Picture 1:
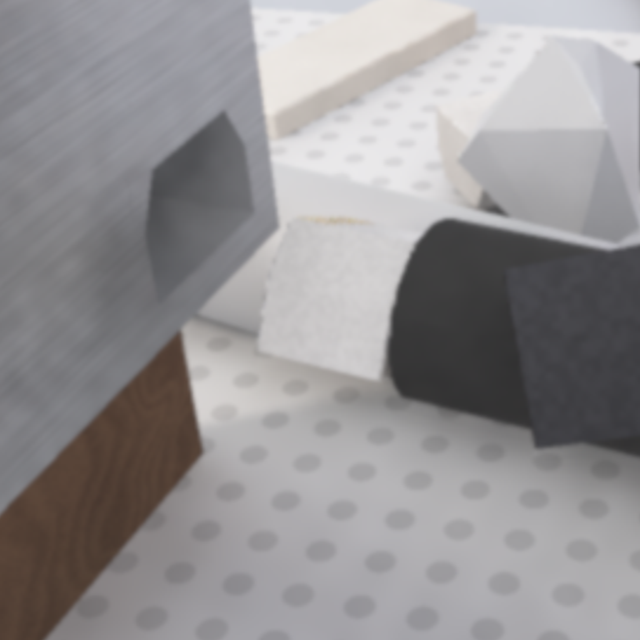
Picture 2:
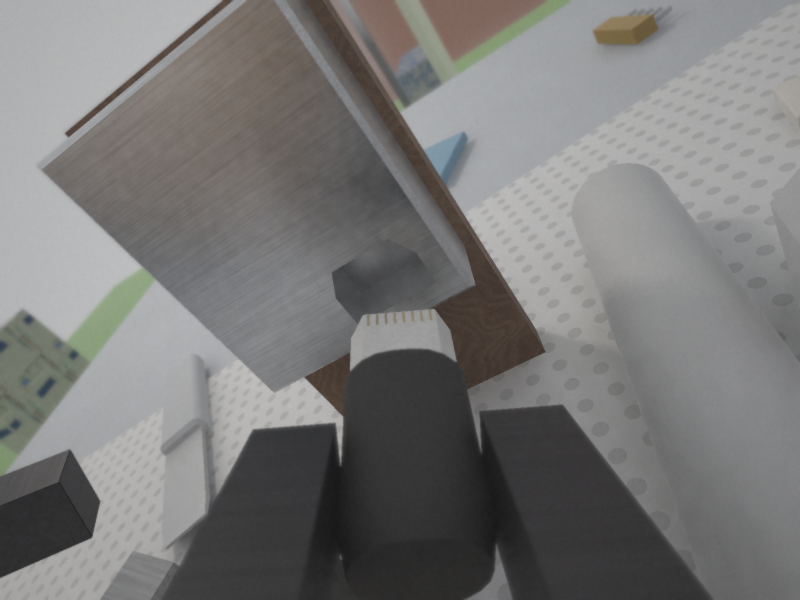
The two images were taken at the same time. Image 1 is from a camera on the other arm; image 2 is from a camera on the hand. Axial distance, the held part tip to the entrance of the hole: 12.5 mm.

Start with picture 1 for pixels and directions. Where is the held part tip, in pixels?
(308, 279)
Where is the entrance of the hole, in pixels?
(199, 199)
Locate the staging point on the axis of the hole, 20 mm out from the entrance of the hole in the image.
(362, 227)
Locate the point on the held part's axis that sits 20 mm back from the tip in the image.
(475, 318)
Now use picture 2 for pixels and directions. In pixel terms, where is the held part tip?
(401, 338)
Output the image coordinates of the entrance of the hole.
(378, 280)
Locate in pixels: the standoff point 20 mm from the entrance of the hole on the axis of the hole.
(377, 334)
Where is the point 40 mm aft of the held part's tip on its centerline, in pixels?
(415, 509)
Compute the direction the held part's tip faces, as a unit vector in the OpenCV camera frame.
[-0.04, -0.56, 0.82]
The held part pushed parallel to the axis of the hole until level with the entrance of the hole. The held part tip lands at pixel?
(399, 305)
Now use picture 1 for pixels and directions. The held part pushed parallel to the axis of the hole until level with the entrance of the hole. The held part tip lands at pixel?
(211, 261)
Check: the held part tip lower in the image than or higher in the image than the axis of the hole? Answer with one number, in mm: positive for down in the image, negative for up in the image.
+6.7
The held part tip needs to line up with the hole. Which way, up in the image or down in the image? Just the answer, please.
Up
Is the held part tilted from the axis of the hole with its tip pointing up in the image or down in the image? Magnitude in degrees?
Up, 2°
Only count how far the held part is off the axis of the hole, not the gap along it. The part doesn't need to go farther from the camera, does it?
No, it doesn't.
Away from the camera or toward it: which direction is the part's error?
Away from the camera.
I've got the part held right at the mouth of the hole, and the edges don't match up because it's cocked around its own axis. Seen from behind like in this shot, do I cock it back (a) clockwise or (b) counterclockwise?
b
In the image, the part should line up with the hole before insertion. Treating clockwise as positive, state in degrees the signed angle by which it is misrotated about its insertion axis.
+29°
